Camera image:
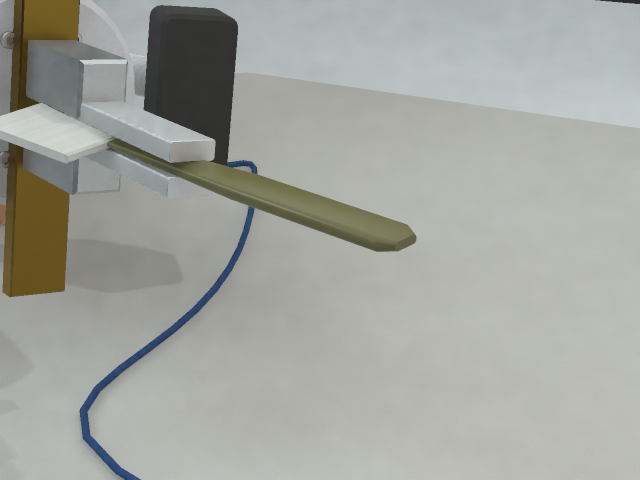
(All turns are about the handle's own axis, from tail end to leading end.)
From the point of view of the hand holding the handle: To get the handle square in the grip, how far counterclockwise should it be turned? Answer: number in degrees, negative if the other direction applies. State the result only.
13
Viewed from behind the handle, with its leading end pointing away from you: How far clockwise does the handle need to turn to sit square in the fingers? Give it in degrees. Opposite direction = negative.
-13
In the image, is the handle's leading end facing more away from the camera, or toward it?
Toward
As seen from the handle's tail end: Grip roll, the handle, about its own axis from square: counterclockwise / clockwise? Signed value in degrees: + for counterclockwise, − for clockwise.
-13
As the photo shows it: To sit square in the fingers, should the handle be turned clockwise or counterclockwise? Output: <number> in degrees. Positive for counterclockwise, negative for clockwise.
-13
